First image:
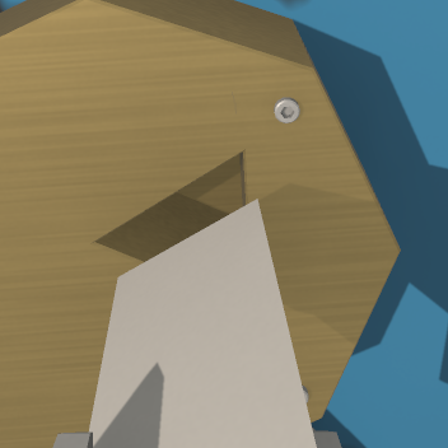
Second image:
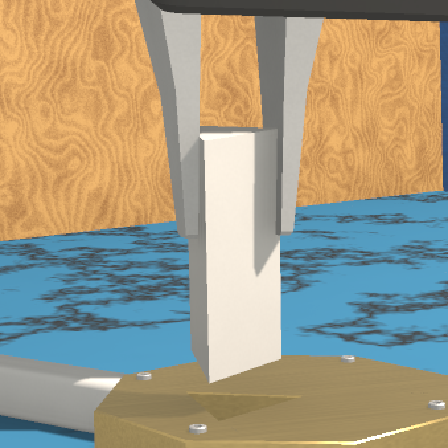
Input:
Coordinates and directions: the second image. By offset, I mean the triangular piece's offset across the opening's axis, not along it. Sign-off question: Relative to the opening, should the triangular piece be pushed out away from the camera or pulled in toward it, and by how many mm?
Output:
Out away from the camera, 1.2 mm
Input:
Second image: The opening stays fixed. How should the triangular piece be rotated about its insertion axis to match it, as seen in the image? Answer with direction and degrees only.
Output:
counterclockwise 5 degrees
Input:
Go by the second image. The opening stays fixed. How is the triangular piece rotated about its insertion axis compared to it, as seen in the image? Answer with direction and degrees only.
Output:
clockwise 5 degrees
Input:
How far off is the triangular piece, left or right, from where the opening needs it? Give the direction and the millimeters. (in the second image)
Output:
2.0 mm left
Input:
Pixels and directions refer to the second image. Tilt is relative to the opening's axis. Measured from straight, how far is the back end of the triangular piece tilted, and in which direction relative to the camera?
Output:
8°, toward the camera
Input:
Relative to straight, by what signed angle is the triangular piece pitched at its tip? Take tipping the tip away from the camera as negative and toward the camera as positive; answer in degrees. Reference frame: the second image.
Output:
-8°
